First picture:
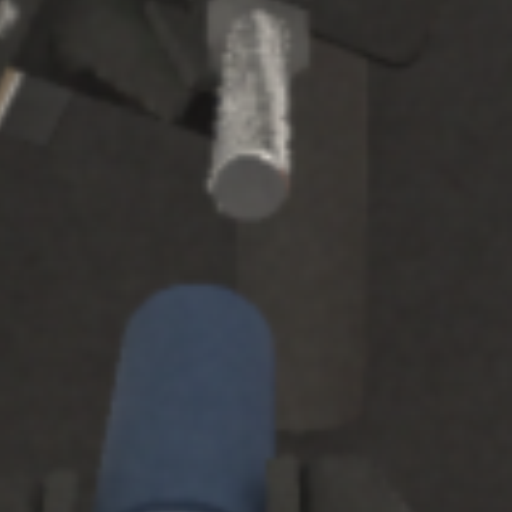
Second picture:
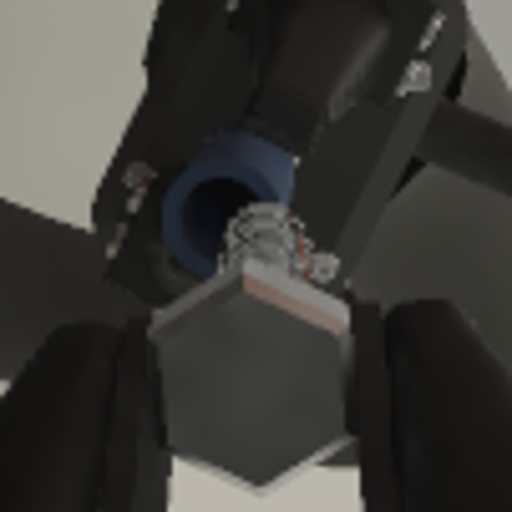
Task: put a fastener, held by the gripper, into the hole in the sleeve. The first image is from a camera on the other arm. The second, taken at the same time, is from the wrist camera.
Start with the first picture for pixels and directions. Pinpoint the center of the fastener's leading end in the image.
(249, 187)
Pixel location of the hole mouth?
(198, 352)
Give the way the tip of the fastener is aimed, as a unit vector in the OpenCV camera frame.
[0.04, 0.30, -0.95]
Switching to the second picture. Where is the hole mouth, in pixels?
(222, 220)
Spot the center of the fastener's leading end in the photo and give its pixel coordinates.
(266, 243)
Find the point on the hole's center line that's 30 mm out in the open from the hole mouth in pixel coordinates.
(198, 270)
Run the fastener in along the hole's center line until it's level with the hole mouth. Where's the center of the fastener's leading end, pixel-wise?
(278, 203)
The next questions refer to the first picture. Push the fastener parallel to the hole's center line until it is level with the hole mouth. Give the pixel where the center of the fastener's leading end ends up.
(244, 302)
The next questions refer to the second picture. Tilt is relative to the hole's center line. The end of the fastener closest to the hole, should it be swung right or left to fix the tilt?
It should be swung right.
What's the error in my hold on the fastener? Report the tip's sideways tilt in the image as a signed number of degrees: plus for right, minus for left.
-2°
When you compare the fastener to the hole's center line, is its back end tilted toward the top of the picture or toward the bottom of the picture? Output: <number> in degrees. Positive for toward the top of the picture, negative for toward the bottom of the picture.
0
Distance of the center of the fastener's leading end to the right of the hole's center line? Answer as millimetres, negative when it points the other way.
6
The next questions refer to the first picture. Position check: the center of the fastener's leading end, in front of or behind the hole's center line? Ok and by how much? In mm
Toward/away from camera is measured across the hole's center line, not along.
5 mm in front
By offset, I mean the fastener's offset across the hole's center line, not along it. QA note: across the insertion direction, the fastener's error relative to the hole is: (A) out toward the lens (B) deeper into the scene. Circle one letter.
A
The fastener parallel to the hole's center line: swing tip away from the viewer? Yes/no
No
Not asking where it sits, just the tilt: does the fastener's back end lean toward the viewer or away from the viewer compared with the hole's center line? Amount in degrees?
2 degrees toward
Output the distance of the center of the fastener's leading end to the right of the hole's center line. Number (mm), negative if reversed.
4
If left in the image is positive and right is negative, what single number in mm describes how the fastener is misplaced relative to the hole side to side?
-4 mm
